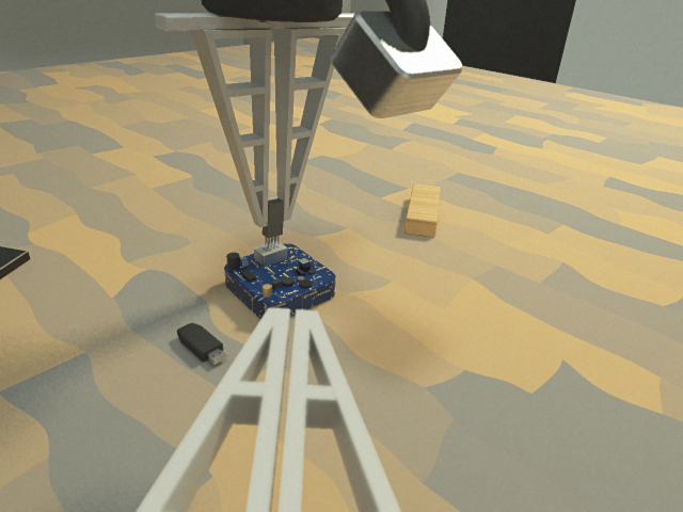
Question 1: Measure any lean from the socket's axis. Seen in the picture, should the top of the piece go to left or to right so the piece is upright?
left
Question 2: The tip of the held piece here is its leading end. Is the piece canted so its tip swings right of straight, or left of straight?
Left
